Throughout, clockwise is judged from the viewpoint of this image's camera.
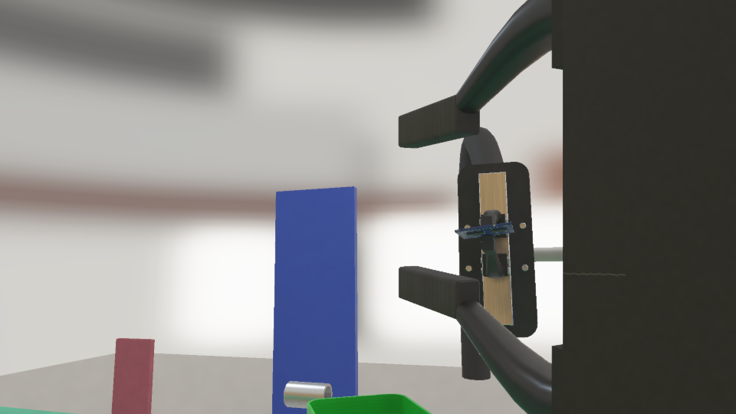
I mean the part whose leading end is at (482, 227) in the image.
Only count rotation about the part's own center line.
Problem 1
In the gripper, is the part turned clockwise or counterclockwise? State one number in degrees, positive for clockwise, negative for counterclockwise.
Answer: -6
